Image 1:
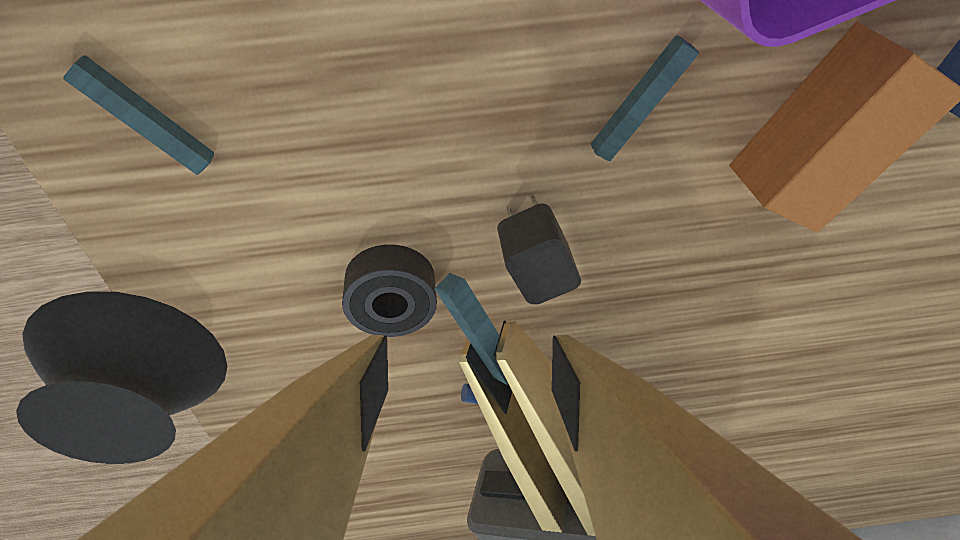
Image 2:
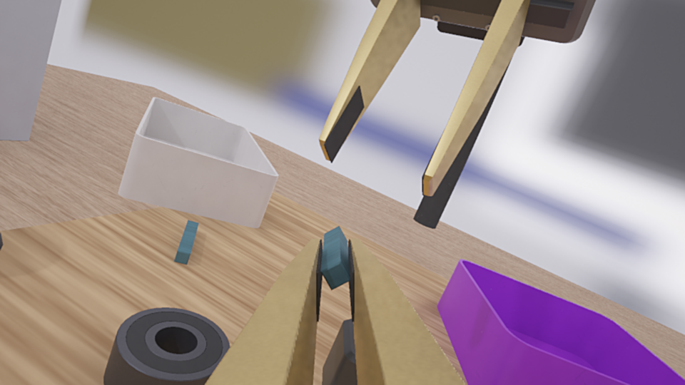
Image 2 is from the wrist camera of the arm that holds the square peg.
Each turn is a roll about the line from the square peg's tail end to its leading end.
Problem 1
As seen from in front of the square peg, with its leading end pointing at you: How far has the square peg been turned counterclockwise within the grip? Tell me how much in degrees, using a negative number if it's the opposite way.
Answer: -28.4
